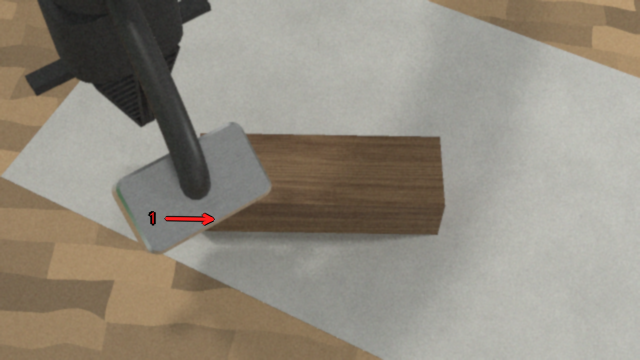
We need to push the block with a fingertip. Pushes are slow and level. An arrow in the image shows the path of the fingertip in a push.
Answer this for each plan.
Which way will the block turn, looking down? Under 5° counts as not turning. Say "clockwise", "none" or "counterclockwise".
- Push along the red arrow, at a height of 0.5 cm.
none
